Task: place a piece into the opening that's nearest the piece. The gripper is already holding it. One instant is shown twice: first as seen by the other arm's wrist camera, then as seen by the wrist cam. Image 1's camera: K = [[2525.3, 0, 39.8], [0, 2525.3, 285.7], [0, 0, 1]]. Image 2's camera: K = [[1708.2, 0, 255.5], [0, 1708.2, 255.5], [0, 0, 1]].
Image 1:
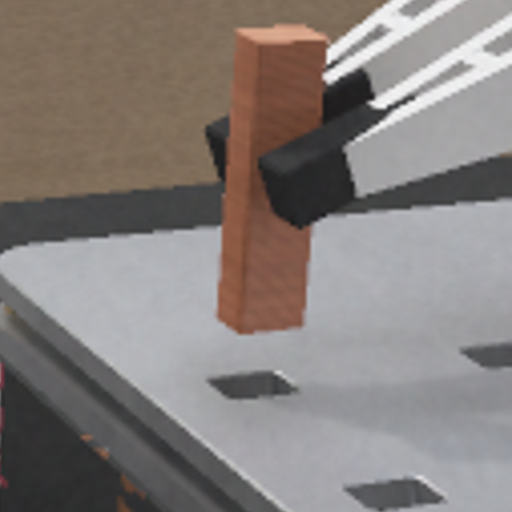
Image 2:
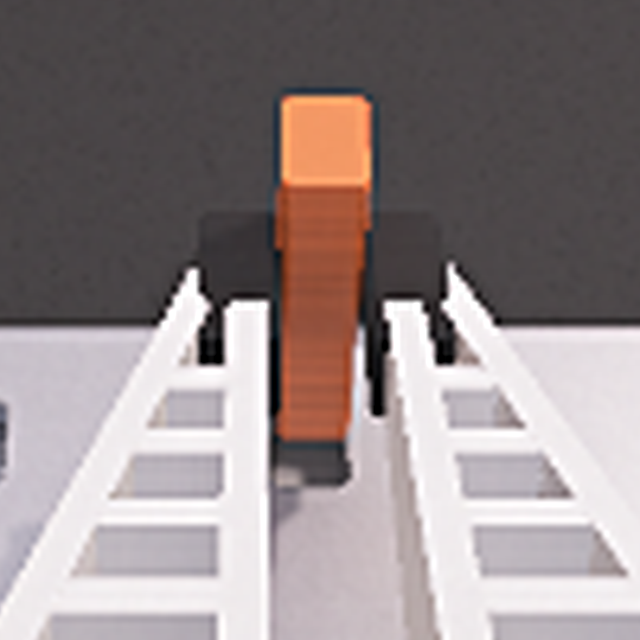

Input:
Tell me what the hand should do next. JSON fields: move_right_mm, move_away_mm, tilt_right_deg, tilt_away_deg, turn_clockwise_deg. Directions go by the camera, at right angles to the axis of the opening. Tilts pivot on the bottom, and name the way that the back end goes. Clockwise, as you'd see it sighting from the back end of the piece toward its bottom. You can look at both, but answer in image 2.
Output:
{"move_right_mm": -0.2, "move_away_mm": 0.2, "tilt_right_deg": 0, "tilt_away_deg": 0, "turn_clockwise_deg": 0}
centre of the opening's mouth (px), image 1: (254, 384)
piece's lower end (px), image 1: (259, 322)
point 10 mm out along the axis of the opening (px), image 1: (260, 308)
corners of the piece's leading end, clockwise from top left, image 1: (213, 316), (280, 309), (307, 327), (238, 335)
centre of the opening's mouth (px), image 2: (309, 442)
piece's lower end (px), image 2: (312, 397)
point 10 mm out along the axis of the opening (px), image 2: (311, 385)
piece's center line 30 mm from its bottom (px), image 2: (323, 190)
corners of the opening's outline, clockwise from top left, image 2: (271, 400), (344, 400), (348, 485), (271, 485)
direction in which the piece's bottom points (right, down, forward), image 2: [0.00, 0.63, 0.78]
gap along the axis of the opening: 0.0082 m
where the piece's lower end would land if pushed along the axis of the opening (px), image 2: (310, 444)
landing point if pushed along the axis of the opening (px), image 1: (255, 384)
